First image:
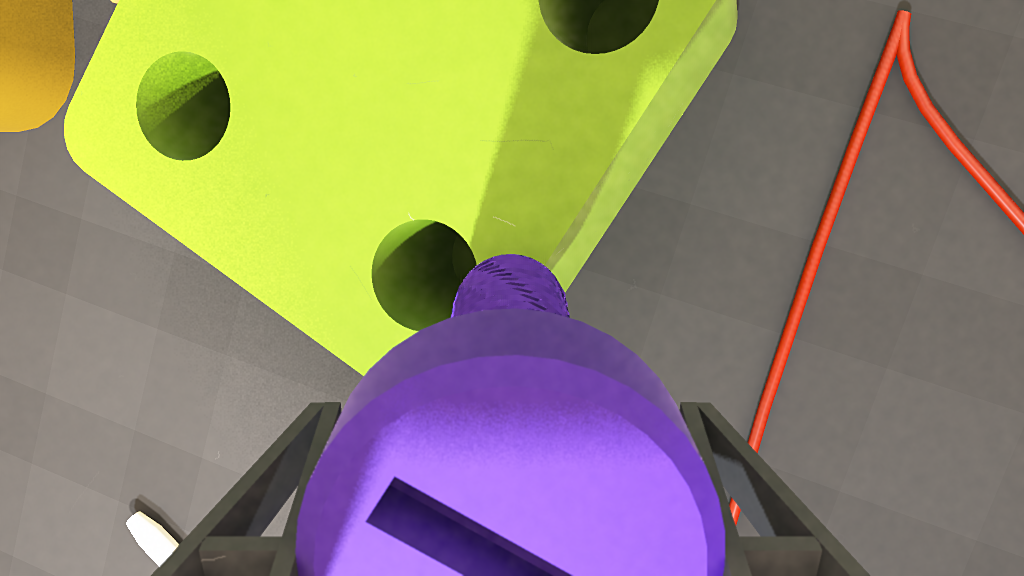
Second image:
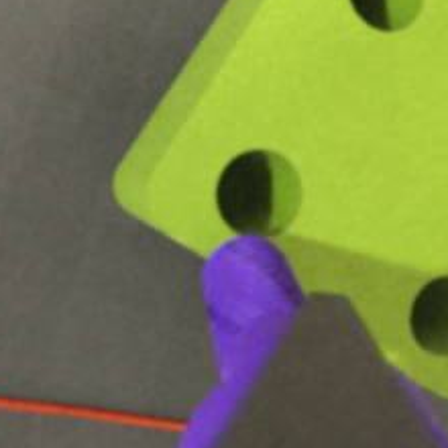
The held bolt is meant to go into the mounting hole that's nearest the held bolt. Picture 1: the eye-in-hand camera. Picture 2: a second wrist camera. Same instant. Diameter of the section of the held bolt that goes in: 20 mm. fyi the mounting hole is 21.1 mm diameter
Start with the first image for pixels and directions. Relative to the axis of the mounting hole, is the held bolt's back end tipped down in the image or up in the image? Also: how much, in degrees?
down, 13°
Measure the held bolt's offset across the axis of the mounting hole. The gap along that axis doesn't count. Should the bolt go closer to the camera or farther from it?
Farther
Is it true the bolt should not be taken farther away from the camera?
No
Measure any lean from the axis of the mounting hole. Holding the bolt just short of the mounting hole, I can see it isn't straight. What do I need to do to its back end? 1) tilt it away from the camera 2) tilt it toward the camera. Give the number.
1
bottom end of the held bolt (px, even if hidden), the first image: (510, 306)
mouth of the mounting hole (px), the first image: (424, 276)
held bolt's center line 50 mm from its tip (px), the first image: (510, 414)
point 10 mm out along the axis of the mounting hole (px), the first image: (404, 281)
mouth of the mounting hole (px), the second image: (260, 194)
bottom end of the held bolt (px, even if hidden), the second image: (246, 274)
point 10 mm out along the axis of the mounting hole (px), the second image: (273, 196)
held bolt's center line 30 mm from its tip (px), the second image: (267, 336)
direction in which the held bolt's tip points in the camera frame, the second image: [-0.25, -0.29, 0.92]
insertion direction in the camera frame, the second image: [-0.40, -0.04, 0.91]
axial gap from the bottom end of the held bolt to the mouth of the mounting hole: 4 mm
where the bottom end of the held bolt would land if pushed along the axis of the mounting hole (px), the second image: (240, 272)
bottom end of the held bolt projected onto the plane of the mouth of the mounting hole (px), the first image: (516, 303)
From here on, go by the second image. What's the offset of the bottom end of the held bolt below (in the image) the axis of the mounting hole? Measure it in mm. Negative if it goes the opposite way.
18
